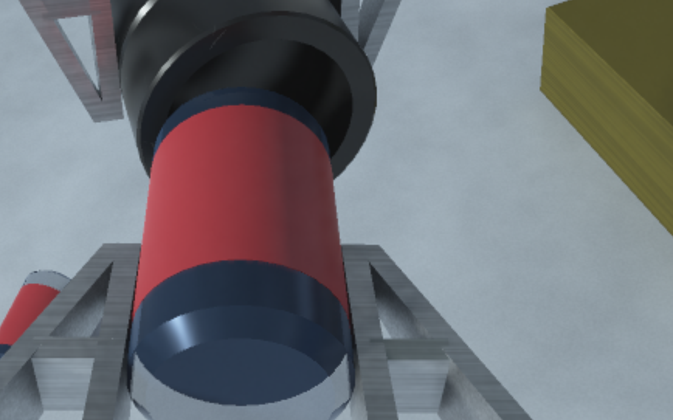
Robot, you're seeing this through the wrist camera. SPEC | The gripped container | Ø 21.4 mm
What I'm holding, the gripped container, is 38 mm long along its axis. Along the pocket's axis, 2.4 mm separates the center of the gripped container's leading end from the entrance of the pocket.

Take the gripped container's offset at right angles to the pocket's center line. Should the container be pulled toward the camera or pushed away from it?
pulled
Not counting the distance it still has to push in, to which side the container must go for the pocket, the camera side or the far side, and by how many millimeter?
To the camera side, 1 mm.
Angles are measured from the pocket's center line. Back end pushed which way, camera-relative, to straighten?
Away from the camera.
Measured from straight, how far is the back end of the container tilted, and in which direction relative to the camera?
6°, toward the camera
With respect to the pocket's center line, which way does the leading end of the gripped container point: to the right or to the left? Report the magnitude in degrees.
14° right
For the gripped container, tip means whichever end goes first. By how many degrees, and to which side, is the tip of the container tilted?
14° to the right
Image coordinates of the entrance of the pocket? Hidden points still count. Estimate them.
(260, 125)
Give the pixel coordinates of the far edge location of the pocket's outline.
(288, 190)
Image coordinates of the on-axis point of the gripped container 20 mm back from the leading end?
(241, 263)
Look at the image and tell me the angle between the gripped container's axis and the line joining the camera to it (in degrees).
37
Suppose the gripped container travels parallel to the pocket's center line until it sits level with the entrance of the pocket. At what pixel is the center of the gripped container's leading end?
(236, 140)
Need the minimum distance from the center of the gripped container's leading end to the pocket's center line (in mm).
4
